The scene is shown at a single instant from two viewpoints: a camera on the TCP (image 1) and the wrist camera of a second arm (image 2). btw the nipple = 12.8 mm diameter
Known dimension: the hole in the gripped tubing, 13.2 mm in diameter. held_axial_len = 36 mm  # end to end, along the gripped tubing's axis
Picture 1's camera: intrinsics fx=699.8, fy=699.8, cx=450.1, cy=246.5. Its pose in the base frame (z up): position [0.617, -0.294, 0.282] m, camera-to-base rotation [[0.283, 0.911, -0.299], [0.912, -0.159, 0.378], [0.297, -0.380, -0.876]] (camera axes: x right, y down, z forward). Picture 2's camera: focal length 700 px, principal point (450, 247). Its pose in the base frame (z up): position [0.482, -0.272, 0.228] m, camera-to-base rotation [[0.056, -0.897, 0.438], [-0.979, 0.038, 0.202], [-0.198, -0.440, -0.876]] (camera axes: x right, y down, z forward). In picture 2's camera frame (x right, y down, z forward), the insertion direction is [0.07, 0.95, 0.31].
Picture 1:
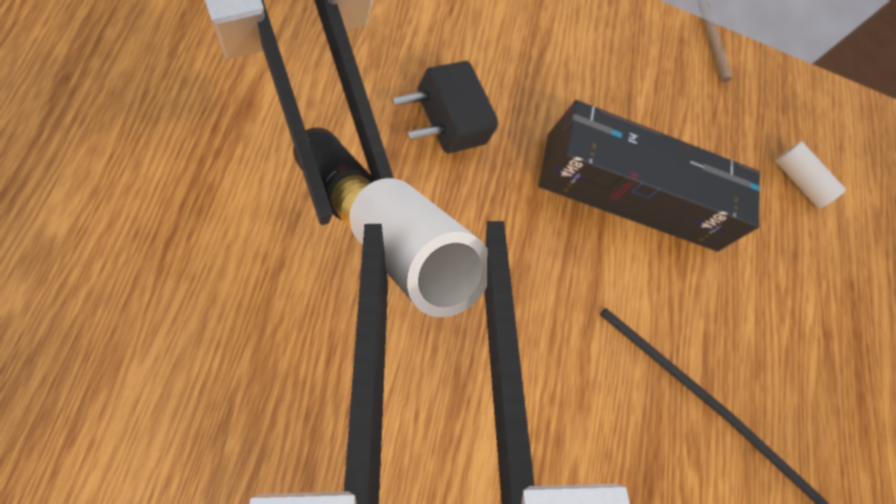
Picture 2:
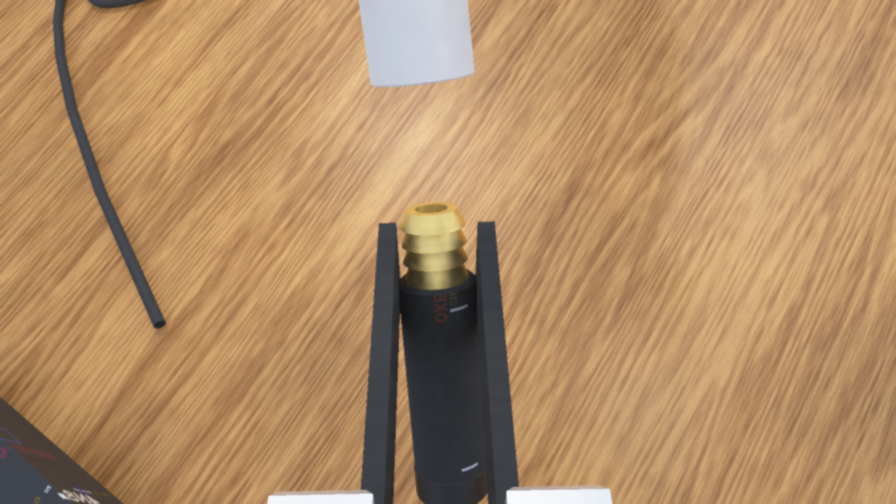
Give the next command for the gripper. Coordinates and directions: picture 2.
Swing the gripped tubing's tail end 3° to the right, pivoting on its leading end. Shift the gripped tubing 10 mm away from the viewer. Then slide it straight on.
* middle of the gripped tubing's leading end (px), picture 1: (385, 214)
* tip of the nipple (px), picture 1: (367, 214)
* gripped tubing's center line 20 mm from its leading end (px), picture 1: (418, 245)
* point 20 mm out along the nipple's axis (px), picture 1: (390, 242)
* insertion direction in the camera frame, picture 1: [-0.38, -0.39, 0.84]
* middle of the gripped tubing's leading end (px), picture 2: (422, 79)
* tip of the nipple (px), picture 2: (431, 208)
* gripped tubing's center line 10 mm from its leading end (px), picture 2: (415, 16)
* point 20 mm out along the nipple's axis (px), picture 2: (423, 102)
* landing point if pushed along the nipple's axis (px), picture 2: (433, 222)
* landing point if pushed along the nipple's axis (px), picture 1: (357, 181)
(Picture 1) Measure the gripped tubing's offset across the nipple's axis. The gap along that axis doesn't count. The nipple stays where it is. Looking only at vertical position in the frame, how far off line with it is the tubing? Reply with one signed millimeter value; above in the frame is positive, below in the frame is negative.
+10 mm
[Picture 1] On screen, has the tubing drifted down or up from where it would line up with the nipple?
Up
